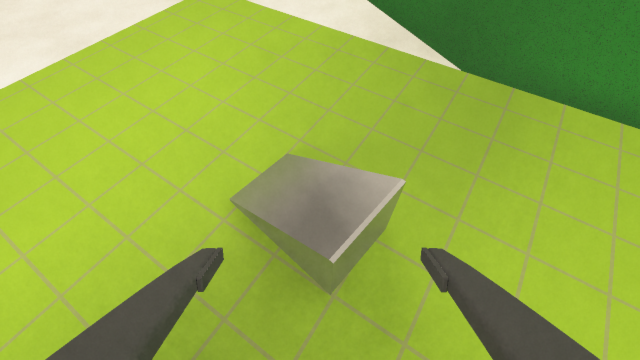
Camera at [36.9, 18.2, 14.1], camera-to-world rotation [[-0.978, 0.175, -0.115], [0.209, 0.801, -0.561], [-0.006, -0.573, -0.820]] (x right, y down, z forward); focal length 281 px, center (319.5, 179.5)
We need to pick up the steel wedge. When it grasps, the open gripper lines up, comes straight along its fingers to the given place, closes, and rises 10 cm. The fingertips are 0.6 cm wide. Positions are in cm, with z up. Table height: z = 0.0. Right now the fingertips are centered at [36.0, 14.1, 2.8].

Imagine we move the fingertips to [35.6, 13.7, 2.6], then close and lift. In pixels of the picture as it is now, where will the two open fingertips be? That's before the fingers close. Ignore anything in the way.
[235, 244] and [425, 244]

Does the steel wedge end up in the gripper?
No.
